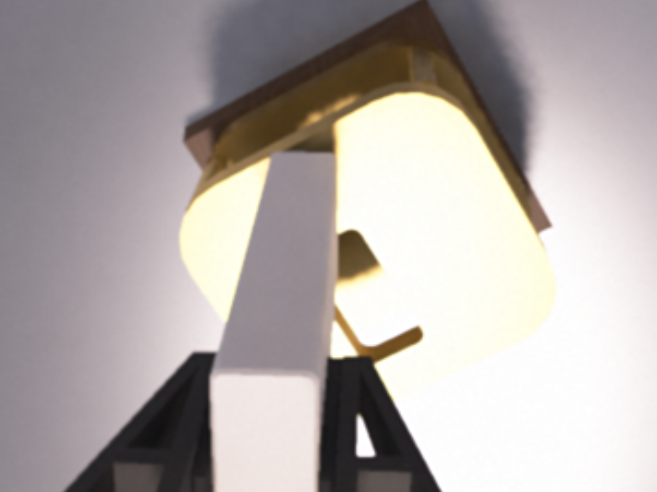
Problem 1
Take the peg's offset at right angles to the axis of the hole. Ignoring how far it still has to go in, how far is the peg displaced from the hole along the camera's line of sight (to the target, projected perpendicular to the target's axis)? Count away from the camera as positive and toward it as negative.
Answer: -18.6 mm
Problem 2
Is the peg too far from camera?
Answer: No
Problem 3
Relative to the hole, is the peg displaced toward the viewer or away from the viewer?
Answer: Toward the viewer
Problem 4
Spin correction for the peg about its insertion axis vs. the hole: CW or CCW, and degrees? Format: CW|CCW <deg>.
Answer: CCW 31
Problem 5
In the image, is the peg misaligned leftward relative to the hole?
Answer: Yes
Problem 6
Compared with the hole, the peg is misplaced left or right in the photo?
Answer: Left
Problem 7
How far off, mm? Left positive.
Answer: 12.6 mm
